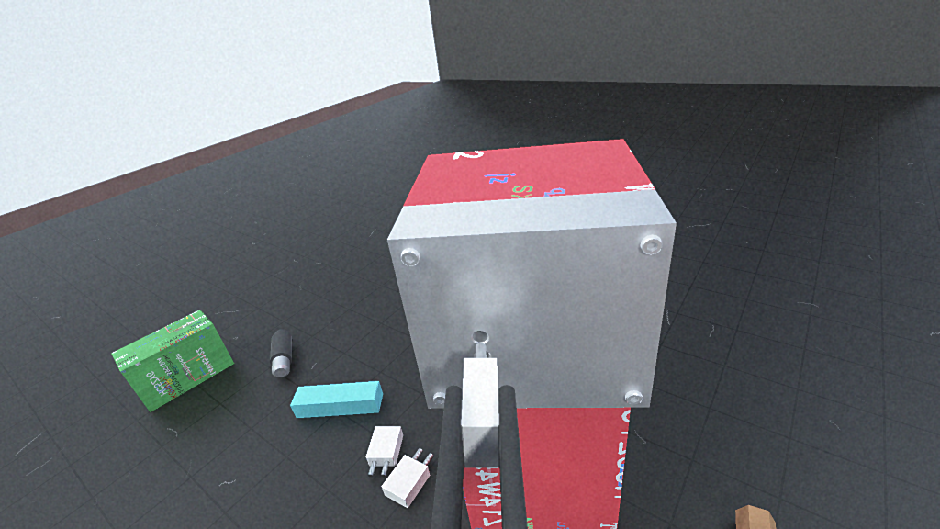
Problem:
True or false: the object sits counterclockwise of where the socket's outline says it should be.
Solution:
False.

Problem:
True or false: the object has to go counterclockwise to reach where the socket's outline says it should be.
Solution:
True.

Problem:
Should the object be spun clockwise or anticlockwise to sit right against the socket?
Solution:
anticlockwise

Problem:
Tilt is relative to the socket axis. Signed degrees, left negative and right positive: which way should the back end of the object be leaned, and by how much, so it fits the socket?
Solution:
-4°

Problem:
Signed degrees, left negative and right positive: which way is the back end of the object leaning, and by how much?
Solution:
+4°

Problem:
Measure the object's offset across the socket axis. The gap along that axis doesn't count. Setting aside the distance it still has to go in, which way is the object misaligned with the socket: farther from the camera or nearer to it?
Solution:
Farther

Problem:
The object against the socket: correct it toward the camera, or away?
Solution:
toward the camera
